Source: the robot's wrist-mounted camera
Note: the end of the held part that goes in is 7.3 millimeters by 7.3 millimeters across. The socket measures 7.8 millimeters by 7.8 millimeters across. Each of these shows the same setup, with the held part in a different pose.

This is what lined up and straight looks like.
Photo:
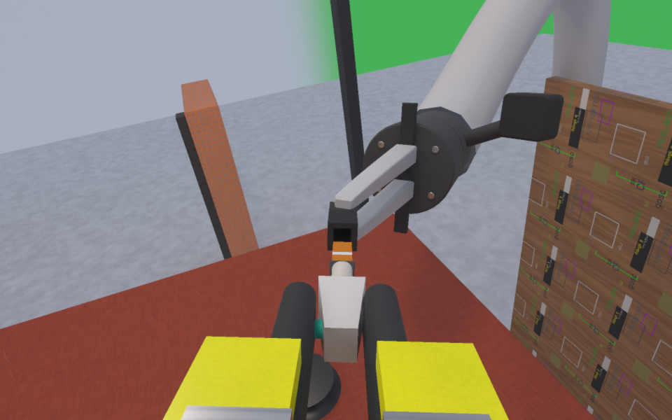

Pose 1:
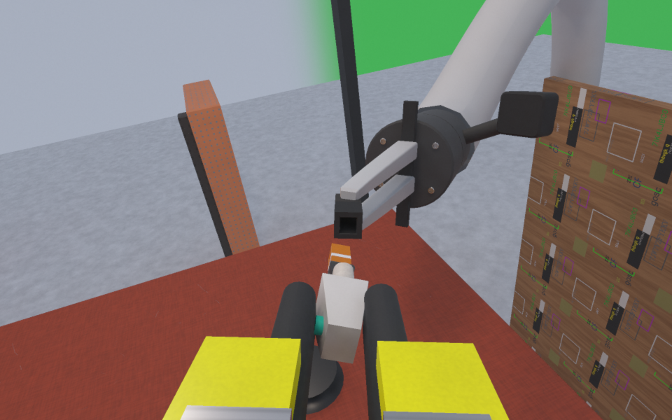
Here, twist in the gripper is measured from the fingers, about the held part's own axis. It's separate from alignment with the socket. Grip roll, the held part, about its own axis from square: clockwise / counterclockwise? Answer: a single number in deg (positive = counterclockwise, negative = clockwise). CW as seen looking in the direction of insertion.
-10

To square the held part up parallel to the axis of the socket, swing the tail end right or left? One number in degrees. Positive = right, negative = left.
-1

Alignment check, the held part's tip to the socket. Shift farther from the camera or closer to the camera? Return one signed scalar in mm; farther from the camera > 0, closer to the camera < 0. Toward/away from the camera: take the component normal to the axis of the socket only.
-2

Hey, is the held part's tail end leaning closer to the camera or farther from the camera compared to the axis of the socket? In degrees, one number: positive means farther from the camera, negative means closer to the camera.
-1
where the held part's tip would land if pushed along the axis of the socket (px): [339, 229]
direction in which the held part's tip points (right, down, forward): [0.00, -0.30, 0.95]

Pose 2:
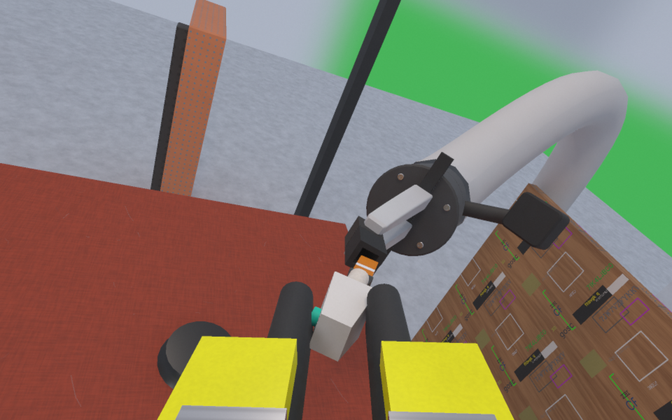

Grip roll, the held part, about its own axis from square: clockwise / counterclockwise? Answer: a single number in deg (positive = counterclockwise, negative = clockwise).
-19

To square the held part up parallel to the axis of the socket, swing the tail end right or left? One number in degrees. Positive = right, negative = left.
11

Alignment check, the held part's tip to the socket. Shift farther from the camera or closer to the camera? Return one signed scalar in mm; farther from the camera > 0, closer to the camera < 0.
0

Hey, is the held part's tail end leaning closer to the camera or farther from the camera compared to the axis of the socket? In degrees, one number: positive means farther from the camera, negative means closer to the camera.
-10
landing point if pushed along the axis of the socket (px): [365, 259]
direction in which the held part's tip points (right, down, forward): [0.24, -0.18, 0.96]

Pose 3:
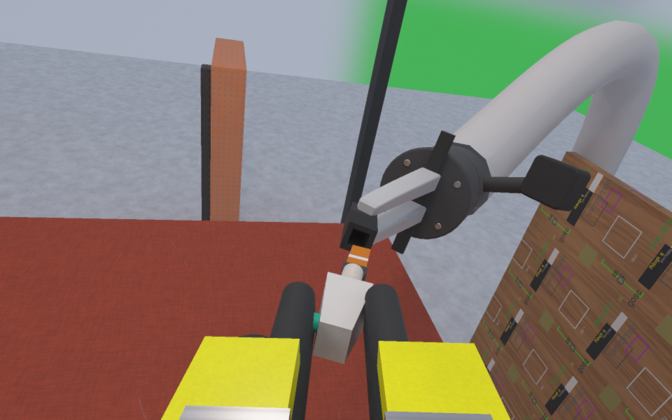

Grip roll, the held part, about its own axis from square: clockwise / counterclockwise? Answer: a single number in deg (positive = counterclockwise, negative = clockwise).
-10

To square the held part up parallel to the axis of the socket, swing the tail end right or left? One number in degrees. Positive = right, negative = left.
5

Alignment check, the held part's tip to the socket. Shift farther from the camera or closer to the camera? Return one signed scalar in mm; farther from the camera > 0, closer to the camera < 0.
-1

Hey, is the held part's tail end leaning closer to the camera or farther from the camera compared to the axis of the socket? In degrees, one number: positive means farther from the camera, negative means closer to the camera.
-1
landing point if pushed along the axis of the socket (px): [360, 241]
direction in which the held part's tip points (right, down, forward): [0.18, -0.28, 0.94]

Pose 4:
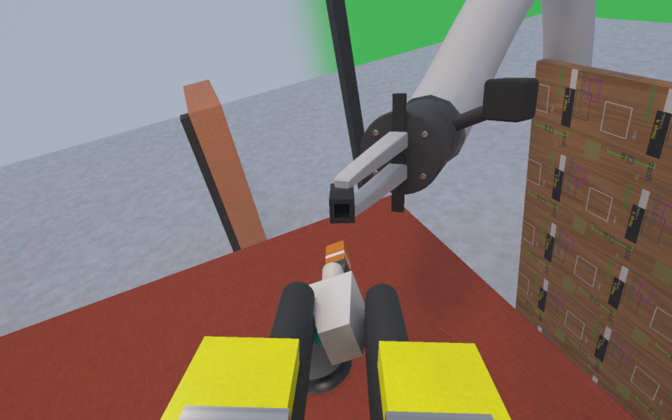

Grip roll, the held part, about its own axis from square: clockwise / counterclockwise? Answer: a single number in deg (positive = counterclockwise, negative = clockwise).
21

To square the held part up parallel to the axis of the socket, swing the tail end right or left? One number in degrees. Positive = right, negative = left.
-1

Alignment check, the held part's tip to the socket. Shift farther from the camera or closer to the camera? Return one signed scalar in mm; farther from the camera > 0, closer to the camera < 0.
0

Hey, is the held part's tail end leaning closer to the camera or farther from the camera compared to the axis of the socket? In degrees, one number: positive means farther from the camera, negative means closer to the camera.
-1
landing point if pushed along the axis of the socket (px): [339, 210]
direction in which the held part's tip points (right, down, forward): [-0.01, -0.32, 0.95]

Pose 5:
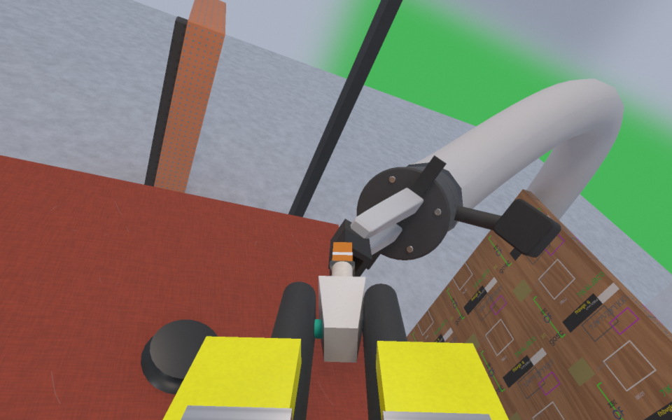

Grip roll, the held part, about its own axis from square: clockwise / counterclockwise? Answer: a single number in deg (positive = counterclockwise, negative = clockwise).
0

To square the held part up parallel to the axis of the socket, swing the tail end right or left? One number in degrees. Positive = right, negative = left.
0

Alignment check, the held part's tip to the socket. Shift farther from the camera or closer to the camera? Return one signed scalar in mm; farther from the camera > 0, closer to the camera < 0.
6

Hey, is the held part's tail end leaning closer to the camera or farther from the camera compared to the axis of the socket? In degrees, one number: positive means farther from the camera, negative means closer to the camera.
0
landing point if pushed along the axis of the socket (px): [342, 250]
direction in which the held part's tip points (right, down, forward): [0.02, -0.32, 0.95]

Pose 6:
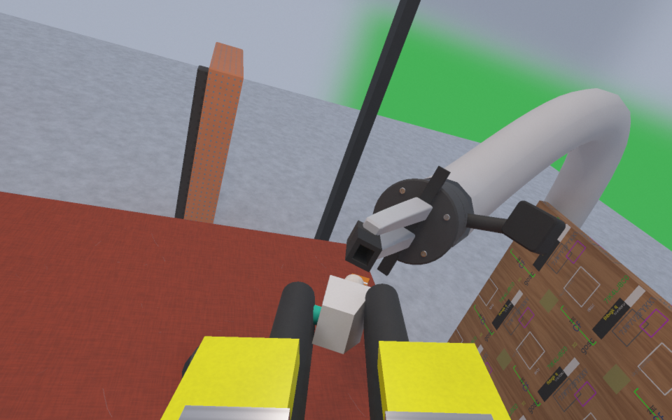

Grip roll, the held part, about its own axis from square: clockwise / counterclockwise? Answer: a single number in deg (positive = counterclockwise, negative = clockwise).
-14

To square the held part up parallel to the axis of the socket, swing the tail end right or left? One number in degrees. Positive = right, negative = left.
6

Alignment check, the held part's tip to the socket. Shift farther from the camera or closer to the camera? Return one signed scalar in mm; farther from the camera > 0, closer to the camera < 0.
-1

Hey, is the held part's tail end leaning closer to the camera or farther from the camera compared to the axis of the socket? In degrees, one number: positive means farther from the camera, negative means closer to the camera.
-14
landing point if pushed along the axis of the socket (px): [358, 258]
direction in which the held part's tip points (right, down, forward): [0.17, -0.01, 0.99]

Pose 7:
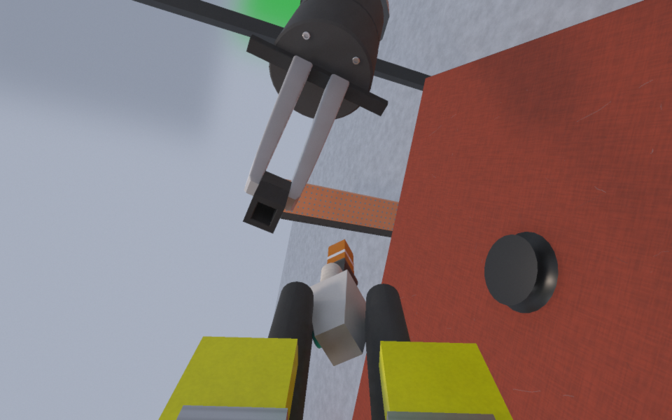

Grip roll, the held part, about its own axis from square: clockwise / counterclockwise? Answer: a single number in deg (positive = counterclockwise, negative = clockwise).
29

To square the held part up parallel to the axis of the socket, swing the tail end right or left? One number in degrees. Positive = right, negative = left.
3

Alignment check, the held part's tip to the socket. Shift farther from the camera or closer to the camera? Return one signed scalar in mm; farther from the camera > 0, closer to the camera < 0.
-9

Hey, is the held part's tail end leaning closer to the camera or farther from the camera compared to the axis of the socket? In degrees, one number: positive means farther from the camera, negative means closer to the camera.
-4
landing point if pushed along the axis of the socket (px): [340, 245]
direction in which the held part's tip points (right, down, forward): [0.02, -0.32, 0.95]
